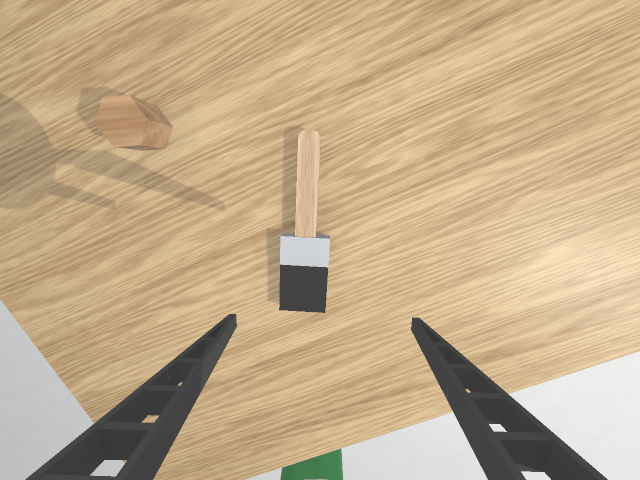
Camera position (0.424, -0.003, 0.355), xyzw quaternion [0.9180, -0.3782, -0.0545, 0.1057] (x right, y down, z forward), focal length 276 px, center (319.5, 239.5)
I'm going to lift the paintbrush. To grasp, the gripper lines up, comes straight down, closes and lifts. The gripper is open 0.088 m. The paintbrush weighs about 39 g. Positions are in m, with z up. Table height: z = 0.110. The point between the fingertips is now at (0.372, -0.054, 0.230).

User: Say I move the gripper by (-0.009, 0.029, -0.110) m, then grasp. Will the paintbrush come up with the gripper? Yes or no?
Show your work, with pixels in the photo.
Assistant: Open fingertips: (243, 241) and (343, 242)
Their height above the table: 0.010 m
Way in: clear.
The fingers overlap it by 0.003 m from their tips.
Width at the pads: 0.042 m
Once gripped, the pads press on it head-on.
Weight: about 39 g
Center of mass: (305, 241), 0.001 m horizontally from the middle of where it's gripped
The pads can hold that.
Answer: Yes

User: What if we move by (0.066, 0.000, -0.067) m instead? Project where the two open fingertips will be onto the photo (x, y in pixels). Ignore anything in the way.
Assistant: (328, 211) and (455, 212)

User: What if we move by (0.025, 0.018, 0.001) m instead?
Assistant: (241, 262) and (428, 265)

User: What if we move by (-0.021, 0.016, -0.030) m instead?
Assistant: (209, 300) and (353, 303)

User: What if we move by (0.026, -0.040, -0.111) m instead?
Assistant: (327, 267) and (425, 268)
